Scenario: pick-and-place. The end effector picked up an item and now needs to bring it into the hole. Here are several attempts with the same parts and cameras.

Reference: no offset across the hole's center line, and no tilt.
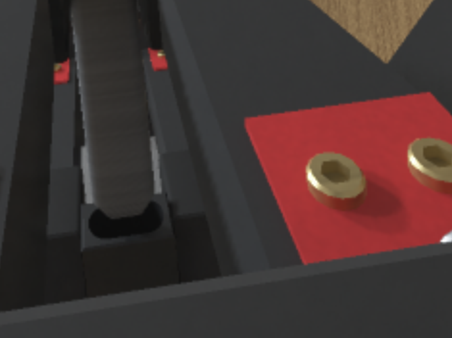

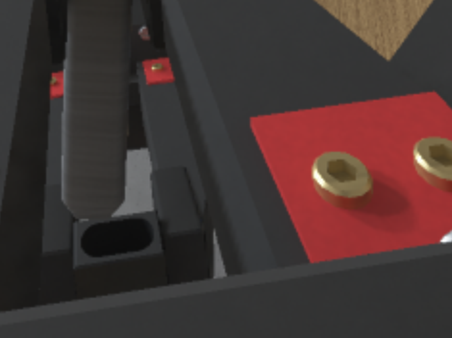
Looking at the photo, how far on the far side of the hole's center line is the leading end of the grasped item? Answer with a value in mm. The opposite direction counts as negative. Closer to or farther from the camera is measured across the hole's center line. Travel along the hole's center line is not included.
-2.2
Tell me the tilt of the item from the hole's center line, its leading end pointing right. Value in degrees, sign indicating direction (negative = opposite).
-7.2
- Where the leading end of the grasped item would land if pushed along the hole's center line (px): (96, 250)

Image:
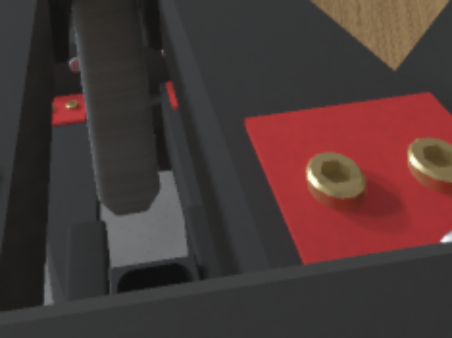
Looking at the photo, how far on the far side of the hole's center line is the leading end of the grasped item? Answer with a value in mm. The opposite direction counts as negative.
5.4
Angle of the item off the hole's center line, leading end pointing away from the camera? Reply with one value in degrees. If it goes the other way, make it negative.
0.0
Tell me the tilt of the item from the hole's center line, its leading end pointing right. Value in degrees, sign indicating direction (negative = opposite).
1.4
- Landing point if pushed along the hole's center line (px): (137, 262)
